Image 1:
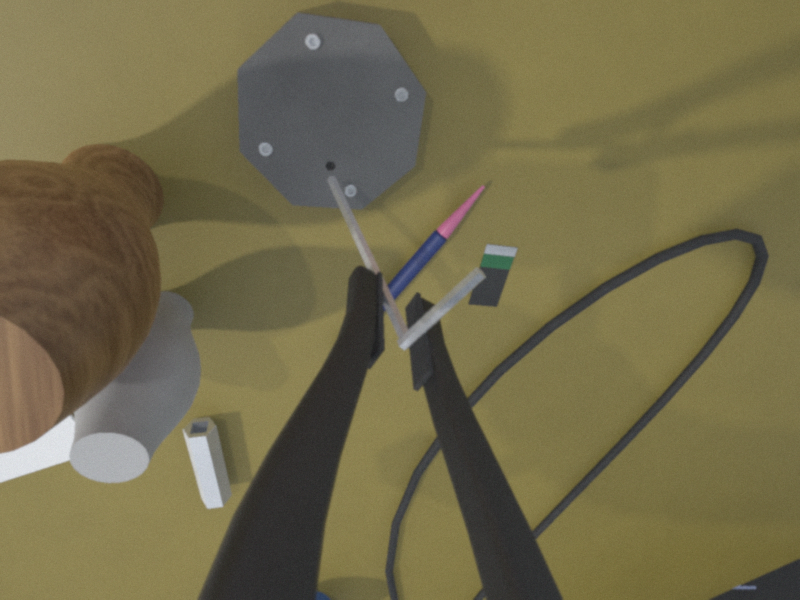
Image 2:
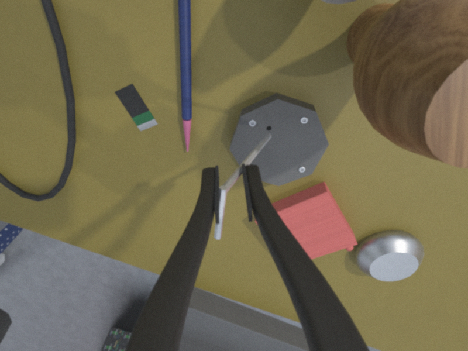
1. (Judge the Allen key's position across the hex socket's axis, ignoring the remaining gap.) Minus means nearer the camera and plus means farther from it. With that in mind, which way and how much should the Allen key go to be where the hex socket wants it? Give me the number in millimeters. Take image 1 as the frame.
-0.8 mm
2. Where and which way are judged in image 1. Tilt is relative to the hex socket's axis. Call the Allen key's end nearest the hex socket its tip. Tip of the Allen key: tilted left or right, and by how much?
Left by 8°
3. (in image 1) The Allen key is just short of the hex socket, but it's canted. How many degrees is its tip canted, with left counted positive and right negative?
+8°
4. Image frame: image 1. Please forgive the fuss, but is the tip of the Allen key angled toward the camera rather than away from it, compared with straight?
Yes
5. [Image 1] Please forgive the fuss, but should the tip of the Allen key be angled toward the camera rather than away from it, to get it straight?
No
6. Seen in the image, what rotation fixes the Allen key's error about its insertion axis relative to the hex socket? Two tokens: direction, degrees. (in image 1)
anticlockwise 11
